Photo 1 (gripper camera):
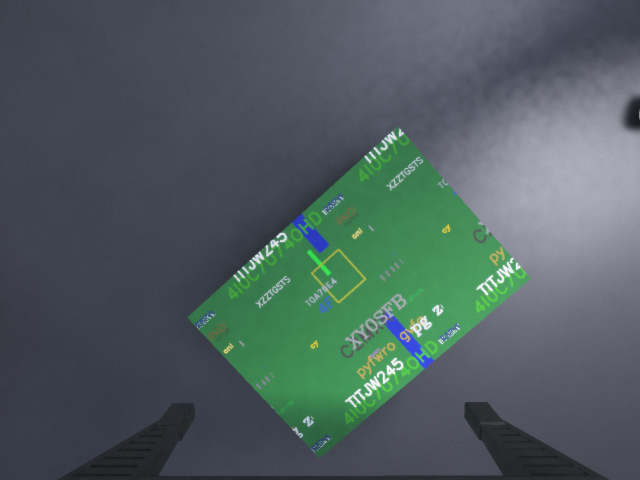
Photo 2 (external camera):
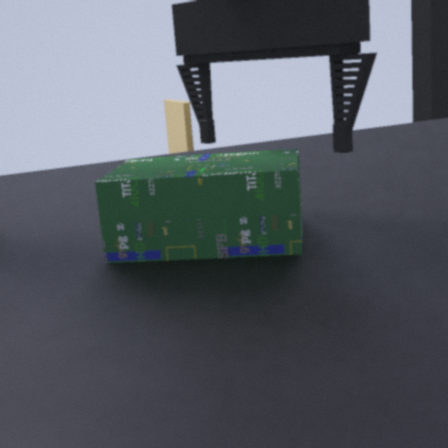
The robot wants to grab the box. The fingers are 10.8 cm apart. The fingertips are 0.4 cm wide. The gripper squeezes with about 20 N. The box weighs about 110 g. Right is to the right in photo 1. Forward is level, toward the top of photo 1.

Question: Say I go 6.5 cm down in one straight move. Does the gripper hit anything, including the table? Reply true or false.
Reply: true
